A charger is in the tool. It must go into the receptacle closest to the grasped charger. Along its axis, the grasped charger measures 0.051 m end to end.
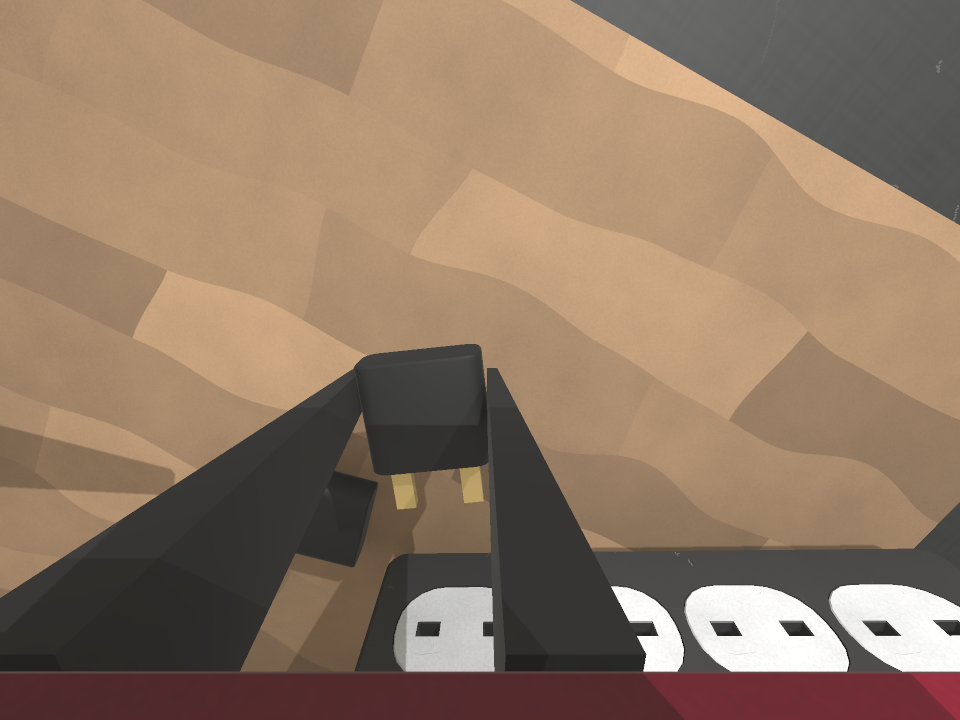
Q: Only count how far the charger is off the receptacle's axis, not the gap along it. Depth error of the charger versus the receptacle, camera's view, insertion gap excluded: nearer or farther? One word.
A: farther
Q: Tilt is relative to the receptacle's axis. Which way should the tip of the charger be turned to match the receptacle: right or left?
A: Left
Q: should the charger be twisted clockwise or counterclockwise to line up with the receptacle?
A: clockwise
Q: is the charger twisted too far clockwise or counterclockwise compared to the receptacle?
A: counterclockwise
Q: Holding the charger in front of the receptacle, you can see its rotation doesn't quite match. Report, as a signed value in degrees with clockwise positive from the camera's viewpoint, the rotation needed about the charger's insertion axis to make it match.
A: +2 degrees
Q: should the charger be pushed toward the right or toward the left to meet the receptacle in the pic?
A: toward the right
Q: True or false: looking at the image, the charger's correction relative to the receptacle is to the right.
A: True
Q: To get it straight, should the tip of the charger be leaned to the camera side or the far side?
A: Lean it 3° to the far side.
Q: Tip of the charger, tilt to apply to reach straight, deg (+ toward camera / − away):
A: -3°
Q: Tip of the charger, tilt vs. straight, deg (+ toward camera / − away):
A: 3°
